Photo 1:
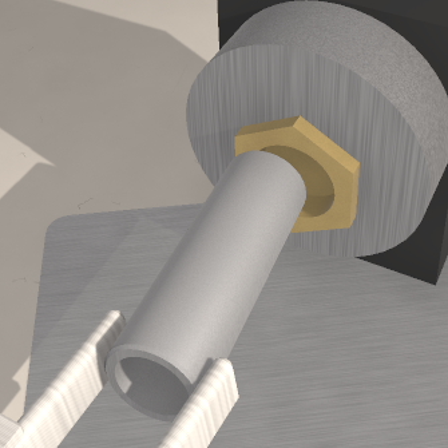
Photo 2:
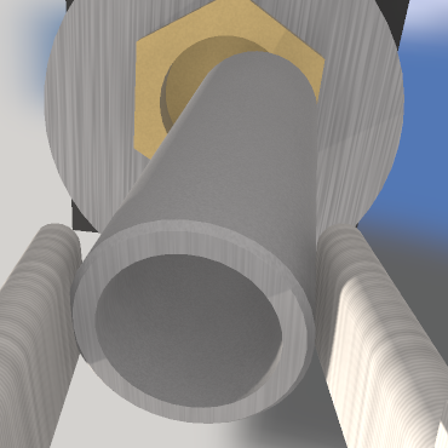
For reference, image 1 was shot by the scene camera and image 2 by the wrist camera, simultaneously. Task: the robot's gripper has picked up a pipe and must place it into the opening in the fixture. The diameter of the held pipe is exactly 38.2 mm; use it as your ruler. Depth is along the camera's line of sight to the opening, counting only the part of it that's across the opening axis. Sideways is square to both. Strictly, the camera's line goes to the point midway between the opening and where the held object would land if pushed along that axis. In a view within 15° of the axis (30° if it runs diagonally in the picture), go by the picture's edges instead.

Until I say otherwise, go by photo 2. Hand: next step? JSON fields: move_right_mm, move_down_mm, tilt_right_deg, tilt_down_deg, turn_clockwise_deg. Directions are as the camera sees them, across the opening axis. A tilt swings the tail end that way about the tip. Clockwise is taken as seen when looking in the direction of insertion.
{"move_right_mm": -9.5, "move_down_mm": -1.4, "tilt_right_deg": 5, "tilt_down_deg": -3, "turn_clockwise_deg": 0}
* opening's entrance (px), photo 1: (292, 182)
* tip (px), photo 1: (266, 185)
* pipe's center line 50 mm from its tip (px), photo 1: (222, 261)
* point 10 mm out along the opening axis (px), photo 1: (282, 196)
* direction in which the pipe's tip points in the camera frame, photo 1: [0.34, -0.49, 0.80]
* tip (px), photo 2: (254, 116)
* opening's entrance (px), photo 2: (224, 106)
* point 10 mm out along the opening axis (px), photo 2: (223, 113)
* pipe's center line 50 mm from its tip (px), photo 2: (235, 178)
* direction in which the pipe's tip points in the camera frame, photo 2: [0.17, -0.53, 0.83]
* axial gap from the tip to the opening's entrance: 7.3 mm
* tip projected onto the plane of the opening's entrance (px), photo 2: (254, 110)
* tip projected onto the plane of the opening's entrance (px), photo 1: (273, 174)

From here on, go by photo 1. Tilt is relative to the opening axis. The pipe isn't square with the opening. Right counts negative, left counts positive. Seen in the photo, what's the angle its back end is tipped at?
-3°

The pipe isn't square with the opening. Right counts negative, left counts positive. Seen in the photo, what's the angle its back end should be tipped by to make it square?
3°
